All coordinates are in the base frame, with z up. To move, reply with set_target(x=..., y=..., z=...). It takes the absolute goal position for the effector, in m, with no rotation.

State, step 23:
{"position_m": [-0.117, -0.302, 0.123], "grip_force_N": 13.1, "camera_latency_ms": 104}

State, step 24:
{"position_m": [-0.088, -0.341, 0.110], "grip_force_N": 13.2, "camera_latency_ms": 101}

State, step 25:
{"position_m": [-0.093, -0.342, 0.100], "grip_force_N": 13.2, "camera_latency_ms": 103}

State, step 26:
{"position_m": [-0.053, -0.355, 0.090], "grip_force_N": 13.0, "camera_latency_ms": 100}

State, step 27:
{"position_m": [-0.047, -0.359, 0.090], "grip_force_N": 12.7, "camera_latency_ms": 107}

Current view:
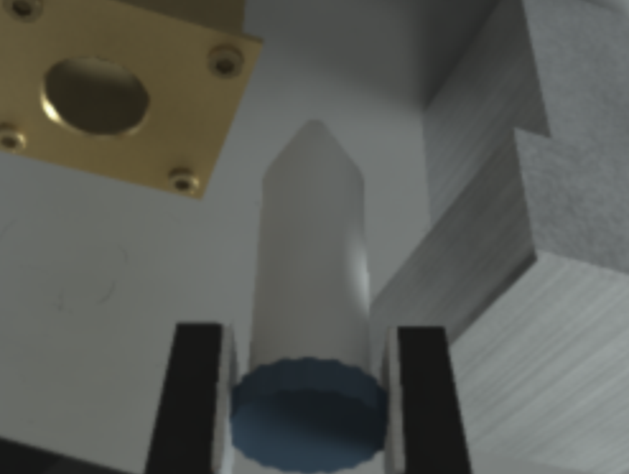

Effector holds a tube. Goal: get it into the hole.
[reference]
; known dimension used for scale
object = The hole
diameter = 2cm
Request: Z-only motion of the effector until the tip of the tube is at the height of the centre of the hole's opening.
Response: set_target(x=-0.047, y=-0.359, z=0.084)
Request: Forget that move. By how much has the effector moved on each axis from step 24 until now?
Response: [0.041, -0.018, -0.020]
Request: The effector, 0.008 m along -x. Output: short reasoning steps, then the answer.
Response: Now at [-0.047, -0.359, 0.090]
Move by [-0.008, 0.000, 0.000]
x: -0.047 - 0.008 = -0.055
y: -0.359 + 0.000 = -0.359
z: 0.090 + 0.000 = 0.090
So: set_target(x=-0.055, y=-0.359, z=0.090)
